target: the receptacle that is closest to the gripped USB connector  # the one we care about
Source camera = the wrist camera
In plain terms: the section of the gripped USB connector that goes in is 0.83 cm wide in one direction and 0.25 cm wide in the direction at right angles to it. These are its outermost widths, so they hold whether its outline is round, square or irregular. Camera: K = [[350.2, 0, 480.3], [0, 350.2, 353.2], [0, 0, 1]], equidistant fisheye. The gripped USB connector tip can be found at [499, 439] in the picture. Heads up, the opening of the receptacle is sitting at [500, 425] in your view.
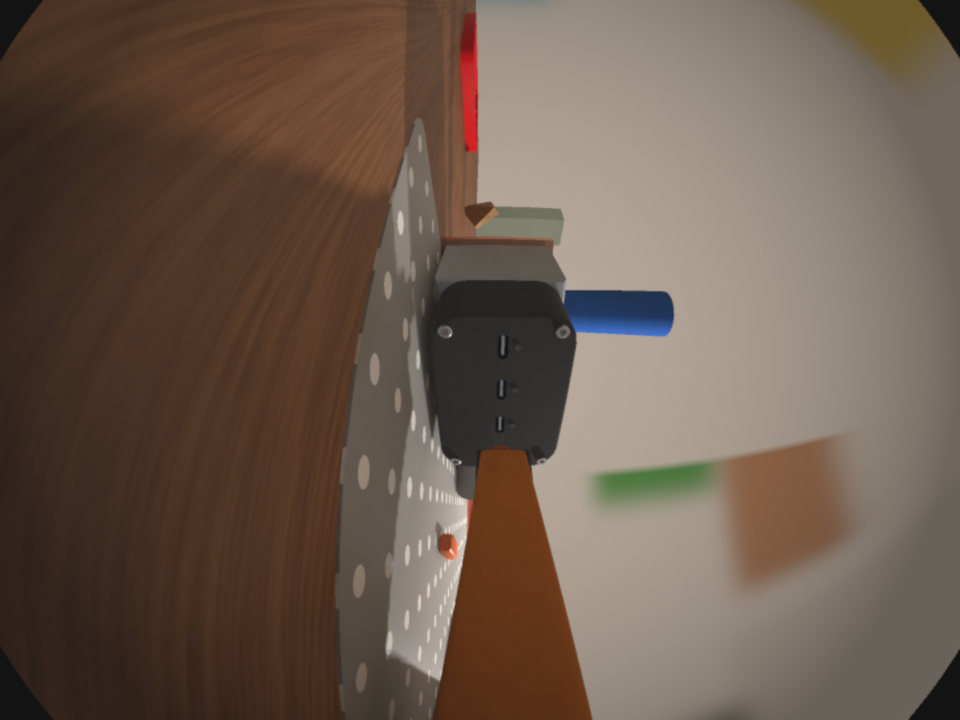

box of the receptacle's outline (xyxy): [495, 416, 504, 433]
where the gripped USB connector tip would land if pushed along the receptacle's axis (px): [498, 424]

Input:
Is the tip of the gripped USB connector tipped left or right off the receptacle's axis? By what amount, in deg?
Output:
0°
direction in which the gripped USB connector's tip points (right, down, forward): [0.01, -0.57, 0.82]
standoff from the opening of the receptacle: 7.3 mm
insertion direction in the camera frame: [0.01, -0.56, 0.83]

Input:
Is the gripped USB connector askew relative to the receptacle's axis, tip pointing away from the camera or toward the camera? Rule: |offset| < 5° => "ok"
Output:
ok

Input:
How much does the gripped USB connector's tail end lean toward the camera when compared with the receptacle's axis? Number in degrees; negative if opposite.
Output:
-1
